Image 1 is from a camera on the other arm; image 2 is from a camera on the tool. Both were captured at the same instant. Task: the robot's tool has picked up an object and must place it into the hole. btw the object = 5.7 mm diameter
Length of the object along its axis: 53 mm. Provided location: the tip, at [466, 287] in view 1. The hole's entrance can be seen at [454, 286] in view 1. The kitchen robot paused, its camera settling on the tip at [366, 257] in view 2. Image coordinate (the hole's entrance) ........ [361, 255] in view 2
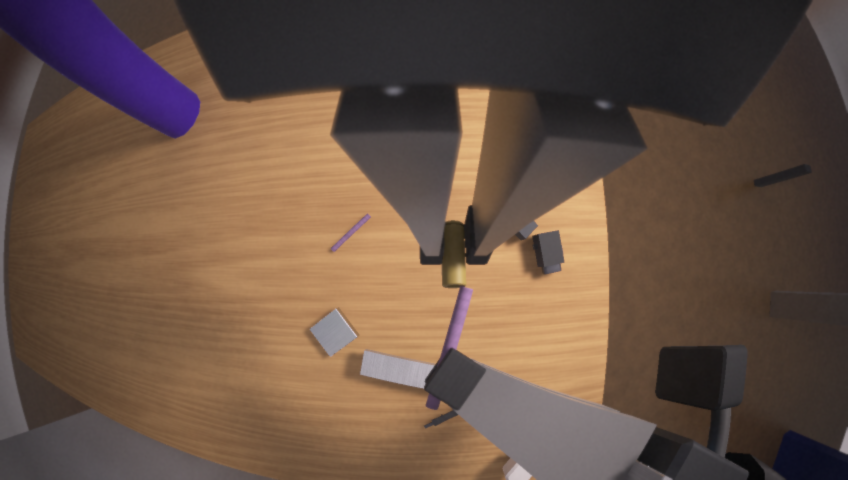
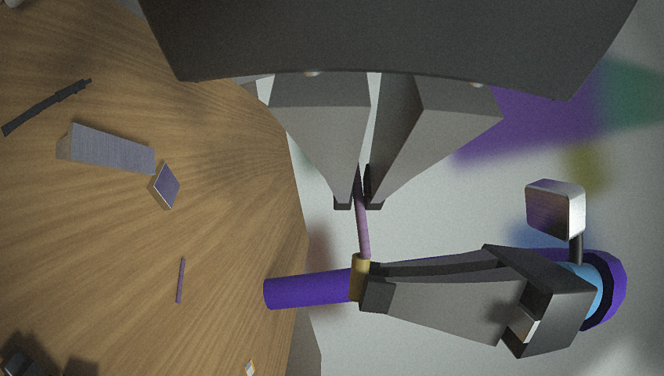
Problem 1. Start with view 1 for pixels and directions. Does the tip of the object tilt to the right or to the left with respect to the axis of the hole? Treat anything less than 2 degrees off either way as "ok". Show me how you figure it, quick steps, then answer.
Tip at [466, 287]
50 mm back along its center line: [434, 399]
If it were straight, that would be at [468, 409]
The difference has a component of 35.1 px to the left
At about 2.44 px/mm, that's 35.1 / 2.44 = 14.4 mm
Its back end leans asin(14.4 / 50) = 17° that way, so its tip points to the right
Final answer: Right
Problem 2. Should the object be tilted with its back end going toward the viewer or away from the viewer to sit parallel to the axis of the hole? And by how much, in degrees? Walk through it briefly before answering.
If it were straight, the object would be seen about 80° from end-on
It's seen about 89° from end-on
Its back end leans 89 - 80 = 9° away from the viewer, so its tip points toward the viewer
Final answer: Toward, 9 degrees
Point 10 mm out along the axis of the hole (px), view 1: [454, 310]
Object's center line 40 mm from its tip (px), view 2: [356, 183]
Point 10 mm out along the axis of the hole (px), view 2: [363, 238]
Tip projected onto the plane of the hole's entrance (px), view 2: [365, 259]
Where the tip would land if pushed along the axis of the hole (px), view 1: [466, 285]
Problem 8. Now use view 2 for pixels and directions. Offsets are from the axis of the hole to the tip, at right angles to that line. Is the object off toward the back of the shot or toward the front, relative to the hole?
Toward the front
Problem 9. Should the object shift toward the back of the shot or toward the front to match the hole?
Toward the back
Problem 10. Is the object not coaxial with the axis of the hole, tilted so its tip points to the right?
Yes
